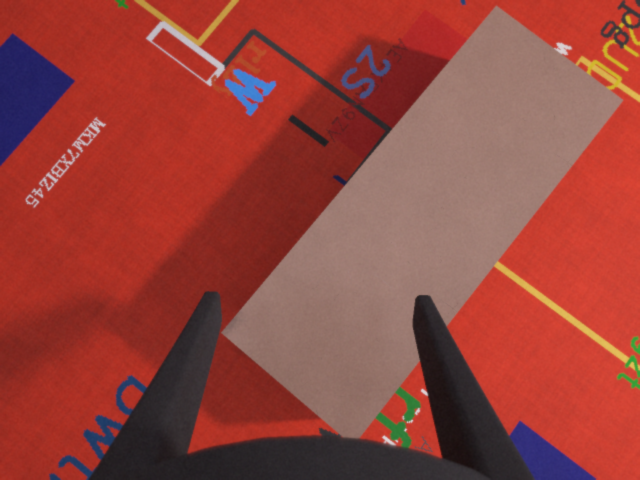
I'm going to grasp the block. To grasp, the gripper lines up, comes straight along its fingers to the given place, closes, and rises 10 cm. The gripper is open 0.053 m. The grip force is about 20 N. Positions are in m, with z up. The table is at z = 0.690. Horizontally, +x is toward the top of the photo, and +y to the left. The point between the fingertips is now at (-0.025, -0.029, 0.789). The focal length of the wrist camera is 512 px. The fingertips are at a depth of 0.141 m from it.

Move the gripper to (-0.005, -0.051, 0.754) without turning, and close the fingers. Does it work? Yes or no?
No
